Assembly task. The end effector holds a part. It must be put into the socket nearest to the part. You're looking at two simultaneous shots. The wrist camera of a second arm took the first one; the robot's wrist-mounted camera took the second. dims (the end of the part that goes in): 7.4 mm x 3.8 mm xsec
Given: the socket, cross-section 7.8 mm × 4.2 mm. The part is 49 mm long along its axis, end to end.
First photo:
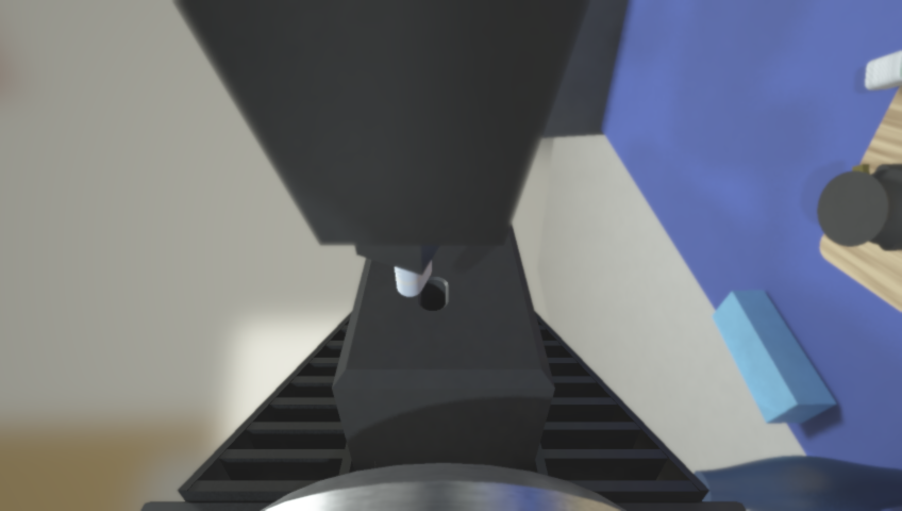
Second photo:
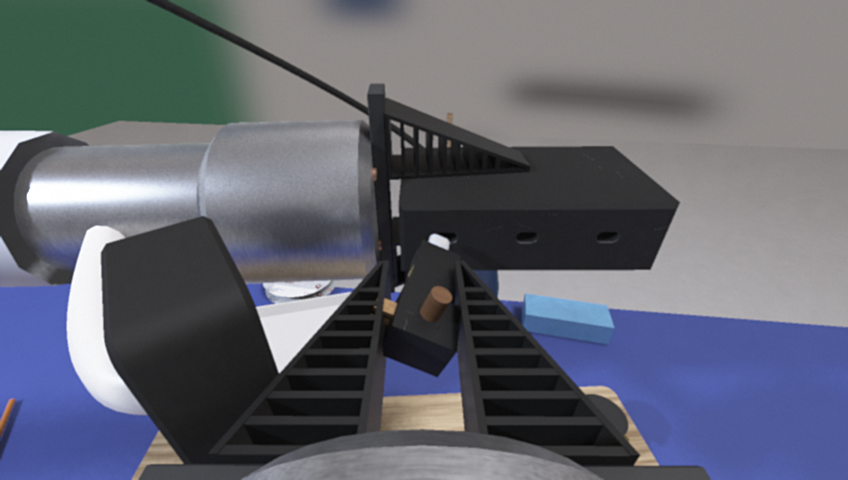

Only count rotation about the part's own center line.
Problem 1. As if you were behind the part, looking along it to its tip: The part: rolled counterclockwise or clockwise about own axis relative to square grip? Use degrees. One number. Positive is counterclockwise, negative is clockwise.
-22

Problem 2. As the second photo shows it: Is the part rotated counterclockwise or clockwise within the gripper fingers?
clockwise

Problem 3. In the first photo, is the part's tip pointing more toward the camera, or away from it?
away
